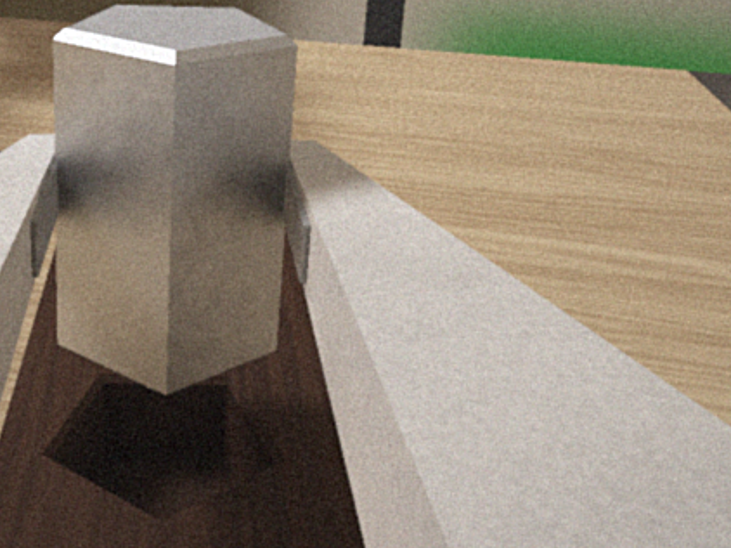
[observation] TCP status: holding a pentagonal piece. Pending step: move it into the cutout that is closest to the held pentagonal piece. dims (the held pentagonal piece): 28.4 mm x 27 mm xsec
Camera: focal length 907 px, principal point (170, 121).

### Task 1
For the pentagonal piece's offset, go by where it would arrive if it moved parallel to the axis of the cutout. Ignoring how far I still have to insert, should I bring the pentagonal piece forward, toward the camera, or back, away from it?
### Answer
I should bring it forward.
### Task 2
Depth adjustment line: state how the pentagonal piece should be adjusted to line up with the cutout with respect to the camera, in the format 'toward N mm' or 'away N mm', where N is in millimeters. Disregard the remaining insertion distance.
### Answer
toward 0.9 mm
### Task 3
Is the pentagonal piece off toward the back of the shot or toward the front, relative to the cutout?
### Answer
Toward the back
